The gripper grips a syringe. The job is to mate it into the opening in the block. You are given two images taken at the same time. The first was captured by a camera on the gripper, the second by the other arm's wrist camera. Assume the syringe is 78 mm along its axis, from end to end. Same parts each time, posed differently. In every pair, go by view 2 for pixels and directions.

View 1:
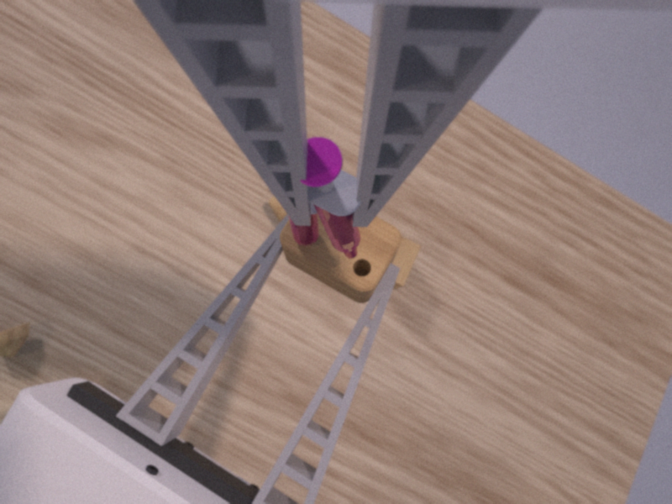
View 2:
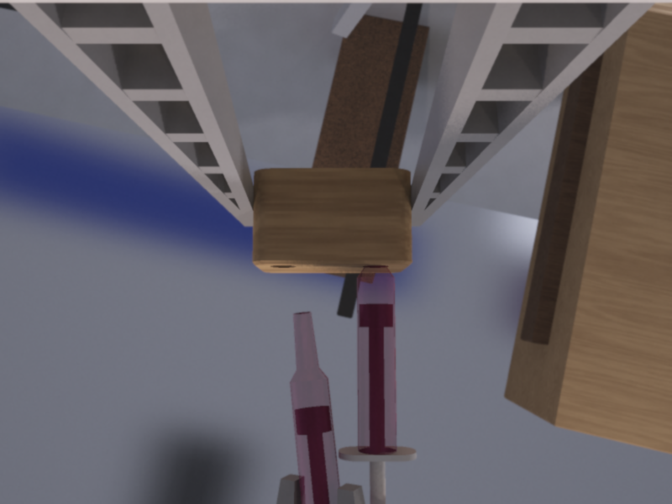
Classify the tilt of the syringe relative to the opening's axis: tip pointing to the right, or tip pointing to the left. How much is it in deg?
6° left
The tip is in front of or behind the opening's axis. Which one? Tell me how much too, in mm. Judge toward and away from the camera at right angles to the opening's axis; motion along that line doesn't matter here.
0 mm

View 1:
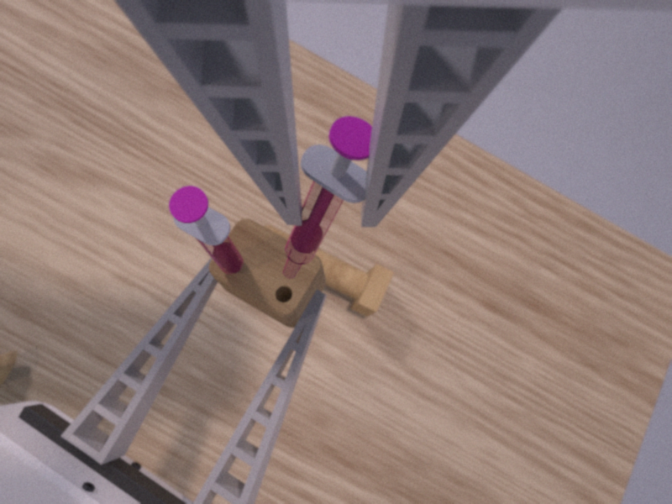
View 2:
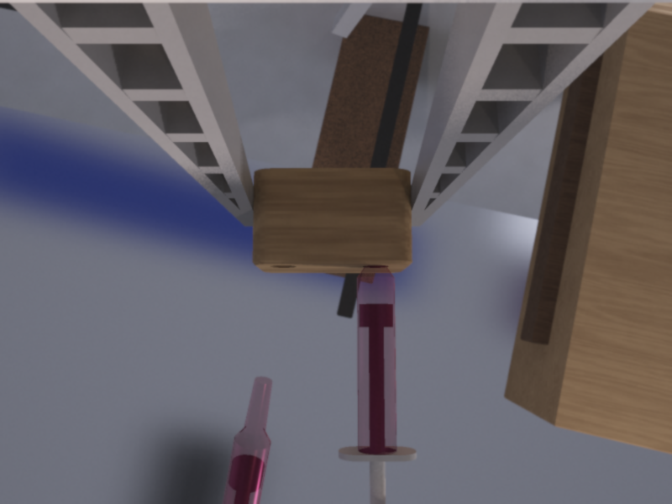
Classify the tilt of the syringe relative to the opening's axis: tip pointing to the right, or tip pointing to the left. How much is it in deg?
9° right
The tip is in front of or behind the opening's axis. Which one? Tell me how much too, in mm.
3 mm behind
